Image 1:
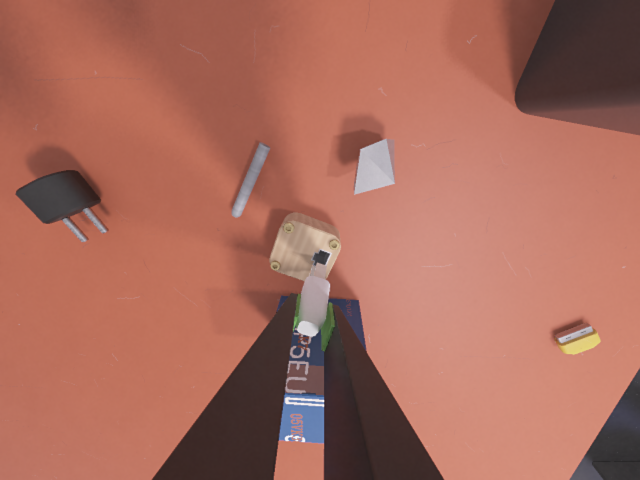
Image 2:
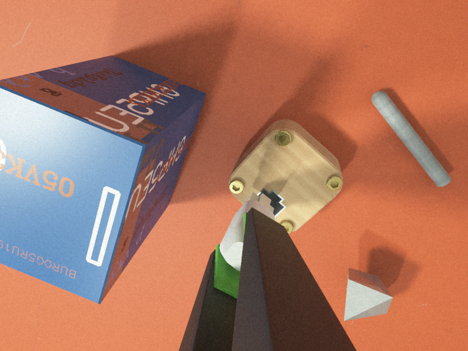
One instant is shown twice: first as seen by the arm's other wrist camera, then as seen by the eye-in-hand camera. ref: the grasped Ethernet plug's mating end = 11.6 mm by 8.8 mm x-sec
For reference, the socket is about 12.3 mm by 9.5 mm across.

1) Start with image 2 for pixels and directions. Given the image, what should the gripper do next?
Swing the grasped Ethernet plug's tail end 3° right and 5° to the far side, pivoting on its tip. Roll it 4° clockwise, as seen from its tail end. Shift the grasped Ethernet plug 4.1 mm right and 2.1 mm to the far side. Then guide it straight in.
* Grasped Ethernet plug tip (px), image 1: (319, 270)
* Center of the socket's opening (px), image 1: (322, 259)
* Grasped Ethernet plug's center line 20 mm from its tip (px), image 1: (315, 291)
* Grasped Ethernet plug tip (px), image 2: (259, 205)
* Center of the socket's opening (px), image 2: (268, 203)
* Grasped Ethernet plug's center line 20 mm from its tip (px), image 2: (252, 224)
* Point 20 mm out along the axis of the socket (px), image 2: (264, 225)
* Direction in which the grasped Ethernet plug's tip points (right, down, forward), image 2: [0.19, -0.30, 0.94]
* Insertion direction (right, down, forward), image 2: [0.16, -0.38, 0.91]
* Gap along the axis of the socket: 7.5 mm
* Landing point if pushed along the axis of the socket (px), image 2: (260, 197)
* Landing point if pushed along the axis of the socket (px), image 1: (319, 264)
